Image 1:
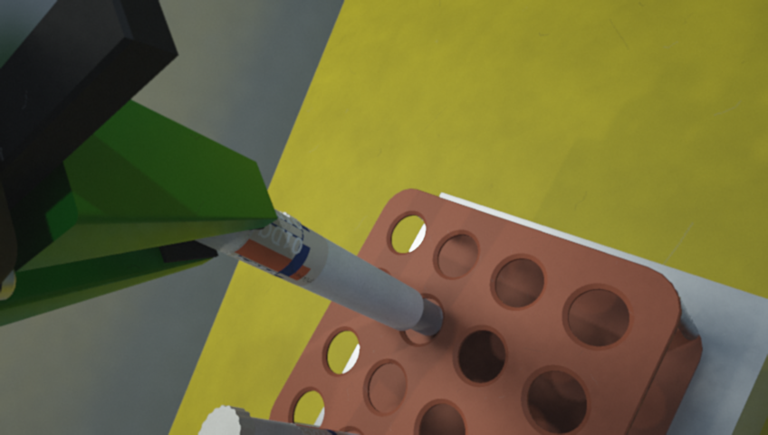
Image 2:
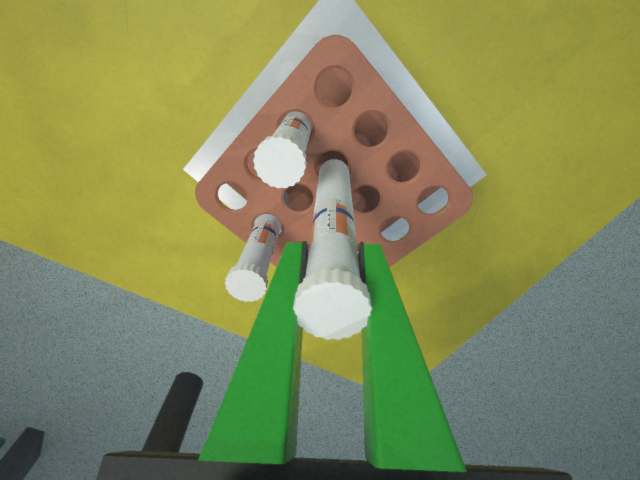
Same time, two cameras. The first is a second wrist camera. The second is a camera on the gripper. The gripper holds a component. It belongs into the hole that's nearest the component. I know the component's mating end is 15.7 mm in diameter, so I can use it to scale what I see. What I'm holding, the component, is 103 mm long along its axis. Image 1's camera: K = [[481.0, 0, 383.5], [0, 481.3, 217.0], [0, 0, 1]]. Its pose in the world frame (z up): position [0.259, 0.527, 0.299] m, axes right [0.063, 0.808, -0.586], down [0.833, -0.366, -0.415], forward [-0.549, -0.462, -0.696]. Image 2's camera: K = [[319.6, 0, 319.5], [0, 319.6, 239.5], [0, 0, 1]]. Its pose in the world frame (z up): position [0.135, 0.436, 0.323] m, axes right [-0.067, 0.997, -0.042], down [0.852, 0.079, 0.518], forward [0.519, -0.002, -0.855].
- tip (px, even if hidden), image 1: x=406, y=309
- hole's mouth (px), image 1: x=420, y=319
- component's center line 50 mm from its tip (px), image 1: x=310, y=261
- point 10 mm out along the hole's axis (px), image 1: x=406, y=312
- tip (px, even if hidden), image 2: x=334, y=173
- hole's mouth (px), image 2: x=332, y=166
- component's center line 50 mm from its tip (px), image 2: x=333, y=216
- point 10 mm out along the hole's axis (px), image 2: x=332, y=172
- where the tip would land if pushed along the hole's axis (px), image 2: x=334, y=166
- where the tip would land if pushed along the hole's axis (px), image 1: x=422, y=318
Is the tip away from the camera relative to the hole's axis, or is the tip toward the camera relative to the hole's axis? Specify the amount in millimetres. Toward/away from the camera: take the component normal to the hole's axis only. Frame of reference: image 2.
toward, 0.2 mm
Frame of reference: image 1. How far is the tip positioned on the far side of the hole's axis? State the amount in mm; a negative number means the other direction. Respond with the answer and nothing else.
-0.6
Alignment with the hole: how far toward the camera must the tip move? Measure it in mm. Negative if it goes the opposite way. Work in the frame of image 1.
-0.6
